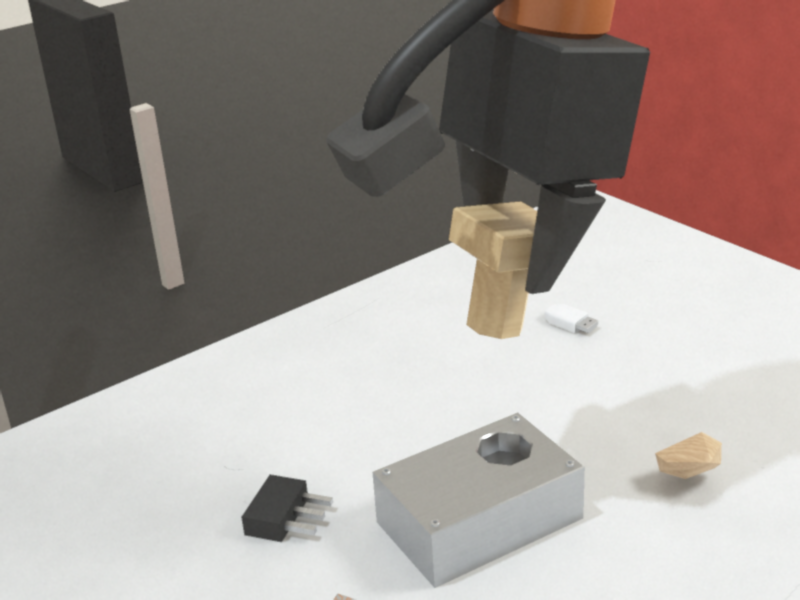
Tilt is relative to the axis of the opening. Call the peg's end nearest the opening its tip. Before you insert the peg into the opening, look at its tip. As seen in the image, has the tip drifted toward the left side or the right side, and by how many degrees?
The left side, 10 degrees
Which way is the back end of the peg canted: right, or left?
It's canted right.
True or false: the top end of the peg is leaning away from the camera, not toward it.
True
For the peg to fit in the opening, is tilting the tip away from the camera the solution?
Yes
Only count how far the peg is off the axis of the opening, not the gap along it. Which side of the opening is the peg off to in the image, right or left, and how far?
Left, 4 mm
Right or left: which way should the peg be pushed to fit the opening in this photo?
It should be pushed to the right.
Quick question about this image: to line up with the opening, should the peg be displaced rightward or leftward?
It should be displaced rightward.
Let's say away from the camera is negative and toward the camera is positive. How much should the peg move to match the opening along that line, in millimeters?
+1 mm
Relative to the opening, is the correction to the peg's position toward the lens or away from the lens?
Toward the lens
